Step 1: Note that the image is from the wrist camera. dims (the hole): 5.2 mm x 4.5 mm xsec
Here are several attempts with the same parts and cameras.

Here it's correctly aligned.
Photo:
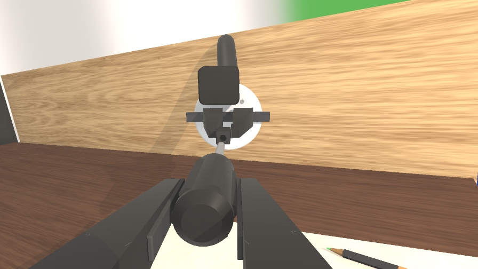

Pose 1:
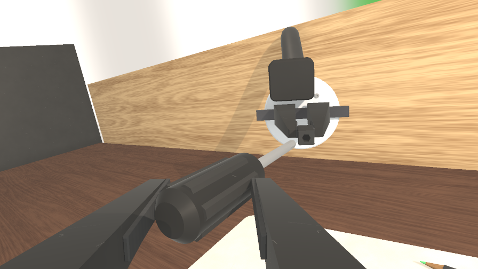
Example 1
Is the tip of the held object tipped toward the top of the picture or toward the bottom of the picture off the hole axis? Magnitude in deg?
Up, 2°
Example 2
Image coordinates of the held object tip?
(292, 143)
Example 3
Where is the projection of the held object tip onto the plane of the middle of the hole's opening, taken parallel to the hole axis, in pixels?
(292, 139)

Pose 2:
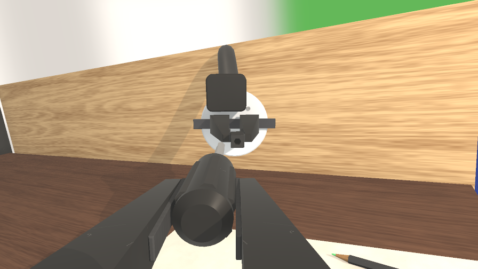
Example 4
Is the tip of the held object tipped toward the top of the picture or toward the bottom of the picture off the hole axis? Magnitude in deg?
Up, 2°
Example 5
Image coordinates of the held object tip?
(221, 145)
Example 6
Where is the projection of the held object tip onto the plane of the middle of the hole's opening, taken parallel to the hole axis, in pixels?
(222, 138)

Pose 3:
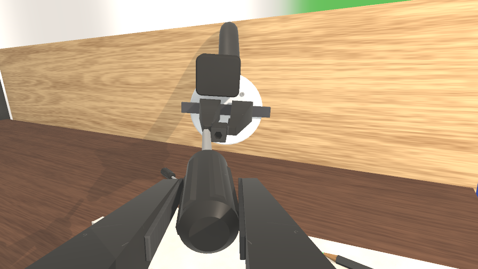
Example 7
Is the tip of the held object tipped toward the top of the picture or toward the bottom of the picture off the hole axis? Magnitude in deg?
Up, 5°
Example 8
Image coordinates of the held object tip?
(206, 132)
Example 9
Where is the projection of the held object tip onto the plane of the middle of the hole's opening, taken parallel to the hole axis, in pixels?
(207, 130)

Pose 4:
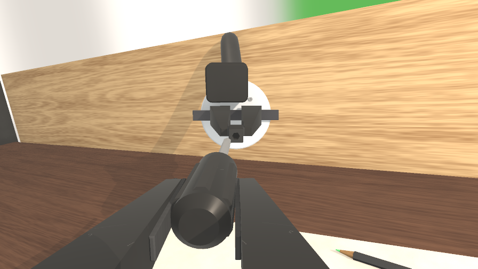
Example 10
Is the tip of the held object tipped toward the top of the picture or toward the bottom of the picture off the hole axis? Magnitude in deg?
Up, 2°
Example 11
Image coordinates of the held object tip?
(227, 141)
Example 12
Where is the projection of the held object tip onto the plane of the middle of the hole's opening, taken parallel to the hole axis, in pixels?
(227, 136)

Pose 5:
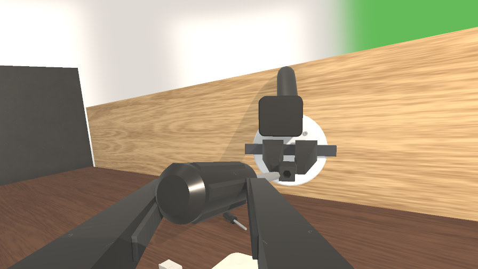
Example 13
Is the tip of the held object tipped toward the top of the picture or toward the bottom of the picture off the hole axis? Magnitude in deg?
Down, 7°
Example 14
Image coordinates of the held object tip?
(276, 175)
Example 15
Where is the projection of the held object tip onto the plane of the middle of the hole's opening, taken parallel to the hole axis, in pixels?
(276, 173)

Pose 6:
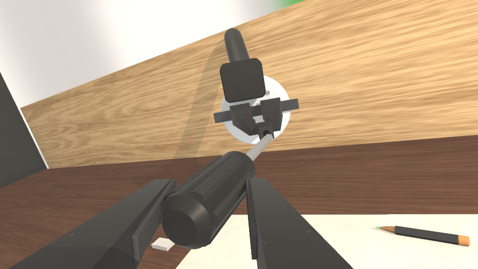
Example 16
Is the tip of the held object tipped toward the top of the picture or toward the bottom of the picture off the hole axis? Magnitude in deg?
Up, 3°
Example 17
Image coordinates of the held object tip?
(269, 137)
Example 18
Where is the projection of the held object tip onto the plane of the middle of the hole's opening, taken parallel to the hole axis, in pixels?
(266, 130)

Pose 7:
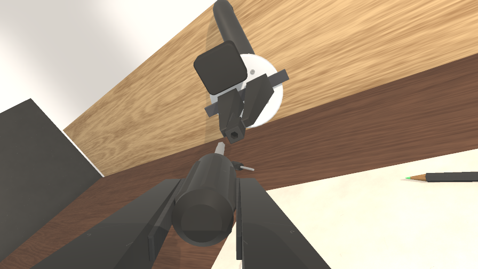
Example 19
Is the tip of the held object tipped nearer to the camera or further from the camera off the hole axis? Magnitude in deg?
Further, 10°
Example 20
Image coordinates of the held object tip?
(221, 145)
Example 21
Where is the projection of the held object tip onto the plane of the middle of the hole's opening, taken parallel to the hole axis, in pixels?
(223, 140)
